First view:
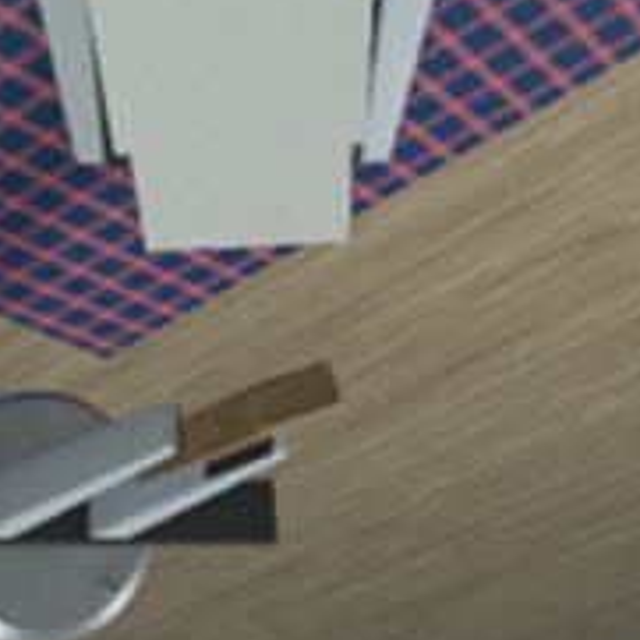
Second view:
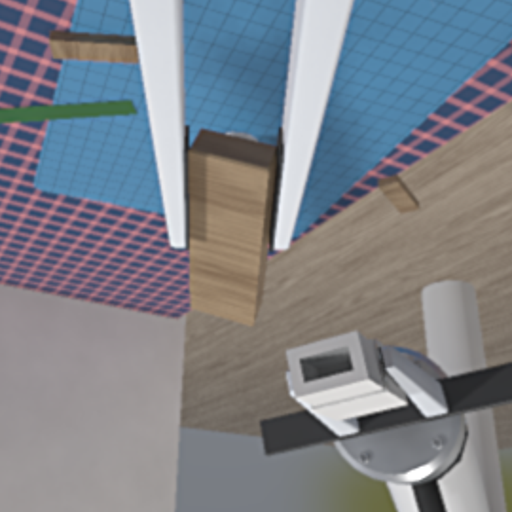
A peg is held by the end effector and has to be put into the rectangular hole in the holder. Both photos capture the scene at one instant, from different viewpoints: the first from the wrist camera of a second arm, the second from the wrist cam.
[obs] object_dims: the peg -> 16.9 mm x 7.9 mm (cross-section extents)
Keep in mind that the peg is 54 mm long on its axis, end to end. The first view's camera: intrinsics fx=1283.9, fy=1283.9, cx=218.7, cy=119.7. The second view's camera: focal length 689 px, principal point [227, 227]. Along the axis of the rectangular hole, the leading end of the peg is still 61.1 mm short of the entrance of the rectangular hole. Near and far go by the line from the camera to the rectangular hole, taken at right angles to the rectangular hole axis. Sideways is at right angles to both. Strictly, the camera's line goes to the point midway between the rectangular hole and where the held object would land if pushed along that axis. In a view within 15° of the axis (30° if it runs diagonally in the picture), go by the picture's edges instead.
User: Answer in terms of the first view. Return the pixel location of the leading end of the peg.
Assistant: [297, 395]
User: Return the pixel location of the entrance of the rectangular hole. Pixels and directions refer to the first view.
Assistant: [245, 195]
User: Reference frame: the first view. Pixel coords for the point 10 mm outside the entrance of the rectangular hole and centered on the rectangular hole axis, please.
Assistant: [248, 242]
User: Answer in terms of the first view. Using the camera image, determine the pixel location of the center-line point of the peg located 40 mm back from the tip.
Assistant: [197, 440]
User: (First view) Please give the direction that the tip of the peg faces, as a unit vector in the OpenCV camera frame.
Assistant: [0.43, -0.39, -0.81]
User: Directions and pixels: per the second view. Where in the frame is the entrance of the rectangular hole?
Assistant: [325, 364]
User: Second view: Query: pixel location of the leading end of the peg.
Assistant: [226, 306]
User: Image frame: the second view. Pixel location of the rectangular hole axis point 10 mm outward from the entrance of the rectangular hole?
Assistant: [316, 358]
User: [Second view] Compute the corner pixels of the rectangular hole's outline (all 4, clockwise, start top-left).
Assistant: [299, 358], [348, 345], [353, 370], [304, 383]
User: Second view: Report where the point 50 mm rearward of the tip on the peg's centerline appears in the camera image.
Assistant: [233, 163]
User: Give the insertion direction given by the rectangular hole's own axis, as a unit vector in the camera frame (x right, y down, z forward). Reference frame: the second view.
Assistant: [0.42, 0.34, 0.84]
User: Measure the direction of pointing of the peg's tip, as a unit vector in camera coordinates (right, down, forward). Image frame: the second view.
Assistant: [-0.03, 0.67, 0.74]
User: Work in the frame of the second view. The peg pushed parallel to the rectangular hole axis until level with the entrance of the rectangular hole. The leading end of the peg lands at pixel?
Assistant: [304, 351]
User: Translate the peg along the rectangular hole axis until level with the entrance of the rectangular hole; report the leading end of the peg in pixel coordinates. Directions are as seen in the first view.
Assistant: [291, 158]
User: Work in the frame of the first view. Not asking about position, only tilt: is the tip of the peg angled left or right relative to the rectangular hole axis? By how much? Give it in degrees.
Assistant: Right, 28 degrees
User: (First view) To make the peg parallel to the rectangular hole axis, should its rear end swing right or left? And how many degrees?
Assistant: Right, 28 degrees
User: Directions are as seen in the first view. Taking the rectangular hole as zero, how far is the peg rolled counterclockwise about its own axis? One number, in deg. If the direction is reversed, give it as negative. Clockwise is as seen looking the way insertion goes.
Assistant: -24
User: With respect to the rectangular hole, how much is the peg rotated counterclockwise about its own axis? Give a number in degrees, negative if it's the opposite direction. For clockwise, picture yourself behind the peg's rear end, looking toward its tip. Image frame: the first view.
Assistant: -24
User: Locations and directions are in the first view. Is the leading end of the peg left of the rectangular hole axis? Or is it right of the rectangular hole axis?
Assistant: Right
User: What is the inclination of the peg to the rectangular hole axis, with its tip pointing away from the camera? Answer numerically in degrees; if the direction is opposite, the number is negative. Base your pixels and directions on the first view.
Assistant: -17
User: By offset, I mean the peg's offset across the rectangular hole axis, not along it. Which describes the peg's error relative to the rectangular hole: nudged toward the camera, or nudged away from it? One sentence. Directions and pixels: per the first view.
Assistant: It's nudged away from the camera.
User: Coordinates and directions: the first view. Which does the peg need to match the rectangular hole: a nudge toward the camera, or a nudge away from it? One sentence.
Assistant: It needs a nudge toward the camera.
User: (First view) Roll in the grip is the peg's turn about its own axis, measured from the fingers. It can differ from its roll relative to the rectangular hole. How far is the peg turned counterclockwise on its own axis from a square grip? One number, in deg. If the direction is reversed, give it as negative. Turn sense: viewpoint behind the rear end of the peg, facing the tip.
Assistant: -18
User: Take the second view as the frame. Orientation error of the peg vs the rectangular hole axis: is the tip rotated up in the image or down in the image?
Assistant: Down
